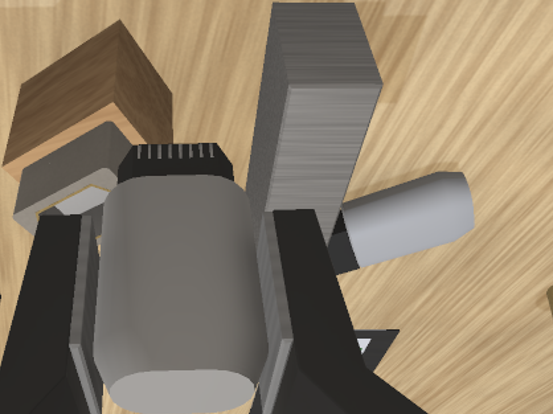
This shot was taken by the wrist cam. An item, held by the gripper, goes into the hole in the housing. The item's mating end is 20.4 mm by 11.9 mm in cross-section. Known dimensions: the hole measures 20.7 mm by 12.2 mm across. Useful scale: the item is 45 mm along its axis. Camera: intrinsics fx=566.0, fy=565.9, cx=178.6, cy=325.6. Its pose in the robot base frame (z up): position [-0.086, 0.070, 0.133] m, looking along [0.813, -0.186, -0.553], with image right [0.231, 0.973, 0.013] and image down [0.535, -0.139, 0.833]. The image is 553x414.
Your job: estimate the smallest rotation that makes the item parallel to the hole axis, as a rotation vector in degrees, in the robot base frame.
[1, 1, 0]

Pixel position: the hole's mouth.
[83, 218]

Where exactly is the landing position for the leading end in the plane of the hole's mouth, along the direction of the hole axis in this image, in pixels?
[175, 145]

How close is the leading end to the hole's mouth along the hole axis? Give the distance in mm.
6.8 mm

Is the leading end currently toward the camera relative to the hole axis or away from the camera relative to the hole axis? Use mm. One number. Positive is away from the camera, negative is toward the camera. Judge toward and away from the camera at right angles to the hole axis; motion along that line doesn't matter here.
-21.1

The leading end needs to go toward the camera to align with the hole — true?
no

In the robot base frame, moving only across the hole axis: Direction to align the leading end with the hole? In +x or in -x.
+x

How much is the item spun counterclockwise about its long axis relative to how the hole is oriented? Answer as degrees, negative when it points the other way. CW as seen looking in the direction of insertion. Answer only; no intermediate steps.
-31

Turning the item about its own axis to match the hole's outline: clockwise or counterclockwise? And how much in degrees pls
counterclockwise, 31 deg

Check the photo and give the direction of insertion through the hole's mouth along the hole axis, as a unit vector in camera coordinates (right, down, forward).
[-0.01, -0.83, 0.55]

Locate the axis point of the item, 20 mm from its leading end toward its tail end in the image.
[177, 253]

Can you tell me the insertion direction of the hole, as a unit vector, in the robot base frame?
[0.00, 0.00, -1.00]

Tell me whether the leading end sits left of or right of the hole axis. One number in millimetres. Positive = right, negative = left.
+17.4

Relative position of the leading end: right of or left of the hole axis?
right

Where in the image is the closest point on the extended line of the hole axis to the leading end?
[80, 241]

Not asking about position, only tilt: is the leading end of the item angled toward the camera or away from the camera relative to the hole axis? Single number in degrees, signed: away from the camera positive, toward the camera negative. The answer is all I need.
+1

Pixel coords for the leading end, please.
[175, 170]
